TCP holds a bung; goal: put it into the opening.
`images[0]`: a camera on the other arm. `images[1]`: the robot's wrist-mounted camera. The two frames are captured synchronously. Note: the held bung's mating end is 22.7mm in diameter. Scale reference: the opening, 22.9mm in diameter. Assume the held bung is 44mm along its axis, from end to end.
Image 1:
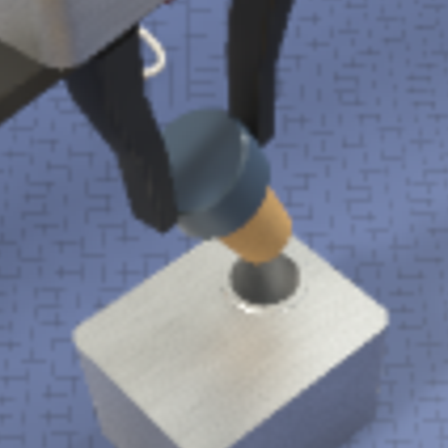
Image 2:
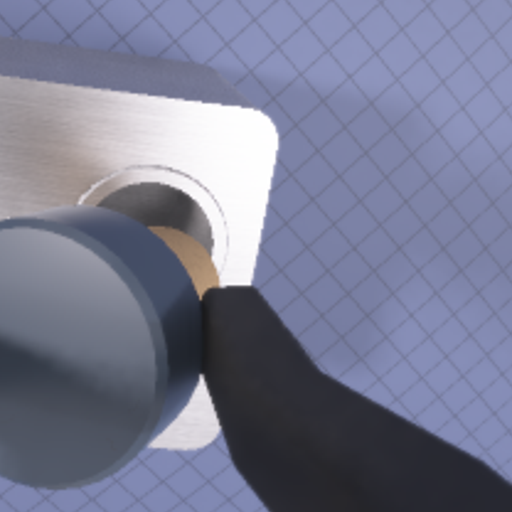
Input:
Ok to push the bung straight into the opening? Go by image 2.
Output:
Not yet. Tilt the bung's rear end 22° to the right and 17° away from the viewer, pivoting on its leading end. Then slide it straight in.
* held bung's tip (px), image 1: (263, 234)
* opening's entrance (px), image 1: (265, 277)
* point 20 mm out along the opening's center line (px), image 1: (263, 233)
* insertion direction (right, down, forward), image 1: [-0.01, 0.50, 0.87]
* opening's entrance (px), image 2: (147, 246)
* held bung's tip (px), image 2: (160, 288)
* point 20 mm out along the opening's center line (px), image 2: (160, 289)
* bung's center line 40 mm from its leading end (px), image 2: (44, 351)
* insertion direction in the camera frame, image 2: [-0.06, -0.15, 0.99]
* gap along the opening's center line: 20 mm
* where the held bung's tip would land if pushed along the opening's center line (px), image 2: (147, 246)
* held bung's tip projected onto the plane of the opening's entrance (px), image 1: (265, 277)
